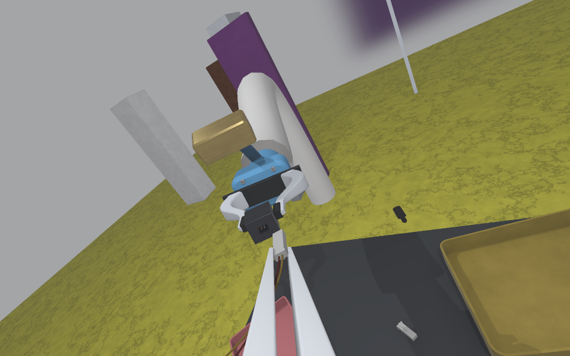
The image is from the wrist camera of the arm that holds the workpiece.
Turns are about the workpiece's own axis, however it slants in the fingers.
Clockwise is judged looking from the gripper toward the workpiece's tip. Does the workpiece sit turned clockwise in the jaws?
no
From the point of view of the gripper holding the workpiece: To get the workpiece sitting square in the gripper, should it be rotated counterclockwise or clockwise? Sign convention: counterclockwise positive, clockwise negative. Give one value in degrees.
-31
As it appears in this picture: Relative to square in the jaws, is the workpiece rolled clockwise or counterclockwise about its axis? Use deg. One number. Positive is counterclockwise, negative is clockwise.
+31
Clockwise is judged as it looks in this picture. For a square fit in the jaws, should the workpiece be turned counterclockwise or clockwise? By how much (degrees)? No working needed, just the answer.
clockwise, 31°
